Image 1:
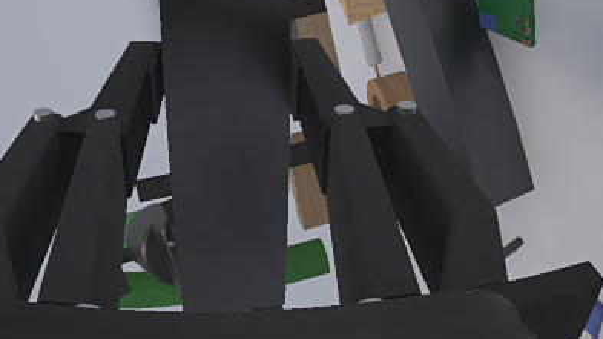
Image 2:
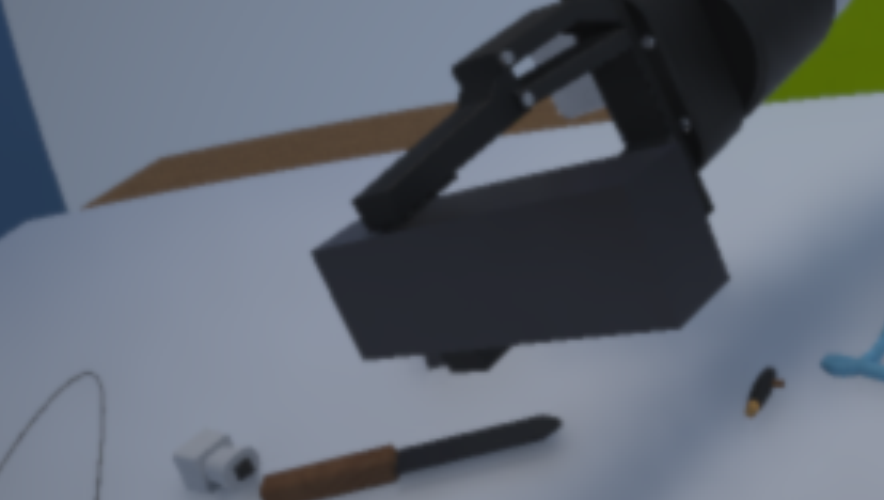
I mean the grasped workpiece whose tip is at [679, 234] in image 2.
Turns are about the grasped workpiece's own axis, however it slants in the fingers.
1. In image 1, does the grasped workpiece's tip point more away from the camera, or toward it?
away

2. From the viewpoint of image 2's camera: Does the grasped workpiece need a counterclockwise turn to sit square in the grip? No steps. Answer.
yes
